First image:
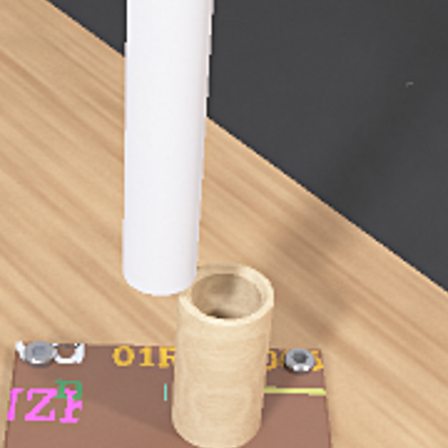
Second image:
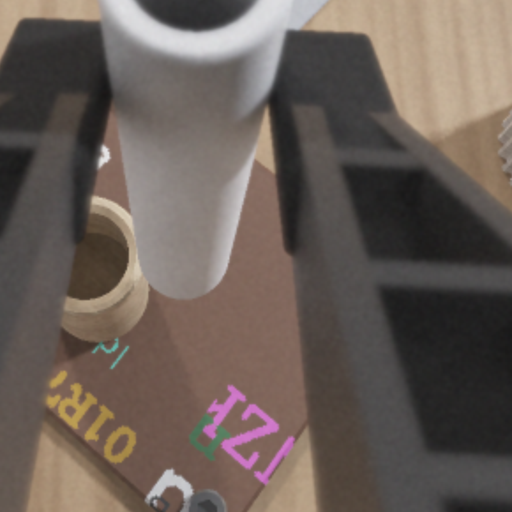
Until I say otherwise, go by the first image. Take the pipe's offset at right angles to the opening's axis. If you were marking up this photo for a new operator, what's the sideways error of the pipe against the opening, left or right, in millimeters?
Left, 13 mm

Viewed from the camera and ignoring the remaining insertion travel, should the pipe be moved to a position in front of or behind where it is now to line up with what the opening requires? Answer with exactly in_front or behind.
behind

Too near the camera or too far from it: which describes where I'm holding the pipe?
Too near the camera.
